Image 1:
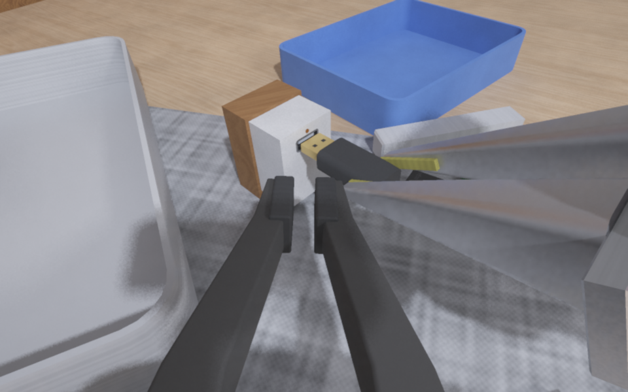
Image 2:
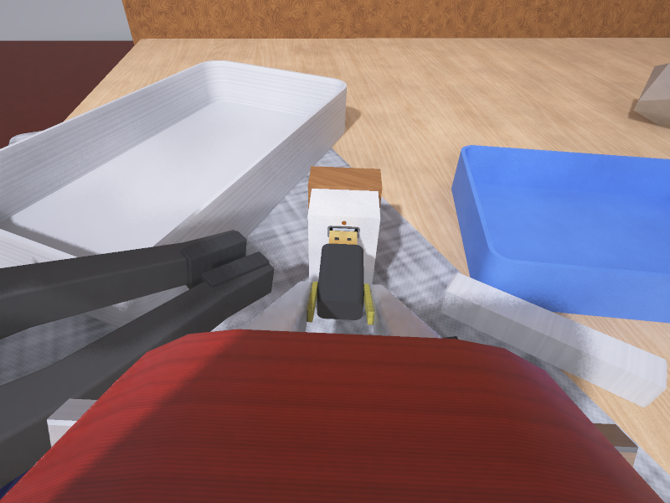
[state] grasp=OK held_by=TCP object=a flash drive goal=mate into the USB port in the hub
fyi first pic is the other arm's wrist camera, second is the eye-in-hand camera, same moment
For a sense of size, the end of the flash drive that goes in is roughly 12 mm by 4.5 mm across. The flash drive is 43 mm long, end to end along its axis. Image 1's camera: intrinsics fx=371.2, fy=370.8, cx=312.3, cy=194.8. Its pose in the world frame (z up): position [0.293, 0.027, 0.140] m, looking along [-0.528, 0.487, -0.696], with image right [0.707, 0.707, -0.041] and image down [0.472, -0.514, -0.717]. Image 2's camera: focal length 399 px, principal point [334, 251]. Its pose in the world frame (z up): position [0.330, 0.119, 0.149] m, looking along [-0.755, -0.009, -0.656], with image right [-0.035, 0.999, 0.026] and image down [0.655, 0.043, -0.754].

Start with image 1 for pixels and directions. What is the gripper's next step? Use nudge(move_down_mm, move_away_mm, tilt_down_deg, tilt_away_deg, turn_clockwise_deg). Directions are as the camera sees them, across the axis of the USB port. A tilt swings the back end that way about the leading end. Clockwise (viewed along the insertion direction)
nudge(0.0, 0.3, 0, 0, 0)
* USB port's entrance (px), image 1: [307, 140]
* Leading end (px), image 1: [310, 142]
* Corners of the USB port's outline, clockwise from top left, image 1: [297, 142], [317, 129], [317, 139], [297, 151]
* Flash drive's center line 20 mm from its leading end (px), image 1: [343, 160]
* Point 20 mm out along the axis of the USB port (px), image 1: [340, 158]
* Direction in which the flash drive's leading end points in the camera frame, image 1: [-0.70, -0.48, 0.53]
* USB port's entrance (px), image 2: [343, 232]
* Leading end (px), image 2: [343, 234]
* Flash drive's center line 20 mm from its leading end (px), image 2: [341, 265]
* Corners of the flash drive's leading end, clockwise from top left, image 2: [329, 230], [357, 231], [356, 239], [329, 238]
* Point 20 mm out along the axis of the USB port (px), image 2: [342, 262]
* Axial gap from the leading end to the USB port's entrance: 2.0 mm
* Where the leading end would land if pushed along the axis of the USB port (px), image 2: [343, 232]
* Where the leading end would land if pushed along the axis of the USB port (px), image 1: [307, 140]
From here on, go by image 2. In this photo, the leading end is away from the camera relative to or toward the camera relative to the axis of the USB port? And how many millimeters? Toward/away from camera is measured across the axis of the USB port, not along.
0.2 mm toward
